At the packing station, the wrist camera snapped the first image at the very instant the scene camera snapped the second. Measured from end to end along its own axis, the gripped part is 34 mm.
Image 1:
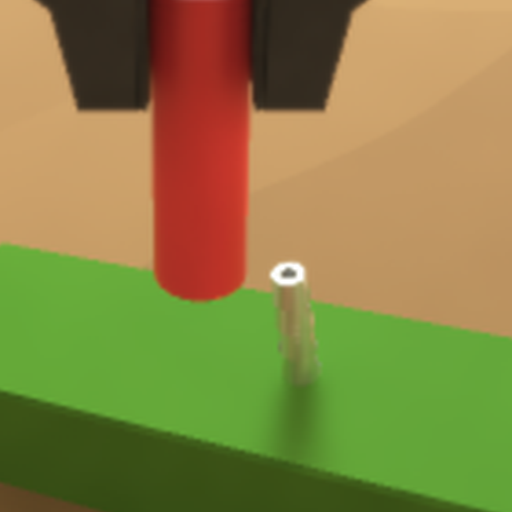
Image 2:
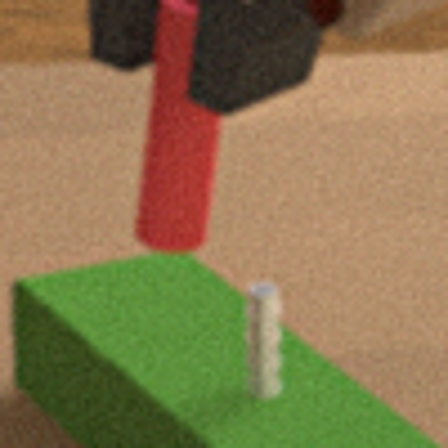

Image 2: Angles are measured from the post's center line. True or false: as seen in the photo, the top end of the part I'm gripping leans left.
False
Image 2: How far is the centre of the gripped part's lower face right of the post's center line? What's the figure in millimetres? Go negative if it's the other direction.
-12.0
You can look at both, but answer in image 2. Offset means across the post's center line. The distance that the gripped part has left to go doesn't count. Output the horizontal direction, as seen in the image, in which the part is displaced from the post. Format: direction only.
left
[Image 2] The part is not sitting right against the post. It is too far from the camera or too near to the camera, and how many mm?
Too near to the camera, by 1.0 mm.
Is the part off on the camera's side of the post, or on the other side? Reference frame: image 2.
the camera's side
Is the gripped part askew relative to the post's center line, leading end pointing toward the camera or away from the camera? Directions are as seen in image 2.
Away
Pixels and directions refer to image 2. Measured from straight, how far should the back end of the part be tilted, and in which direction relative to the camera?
5°, away from the camera
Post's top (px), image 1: (288, 273)
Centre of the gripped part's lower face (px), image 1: (200, 273)
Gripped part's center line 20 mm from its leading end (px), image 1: (200, 104)
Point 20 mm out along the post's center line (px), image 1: (268, 119)
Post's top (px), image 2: (263, 289)
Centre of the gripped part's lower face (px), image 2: (170, 237)
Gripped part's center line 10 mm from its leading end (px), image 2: (178, 167)
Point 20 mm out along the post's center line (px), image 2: (265, 144)
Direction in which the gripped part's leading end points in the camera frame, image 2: [-0.16, 0.92, 0.35]
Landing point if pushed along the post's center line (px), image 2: (170, 293)
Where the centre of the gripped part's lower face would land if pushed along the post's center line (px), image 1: (210, 331)
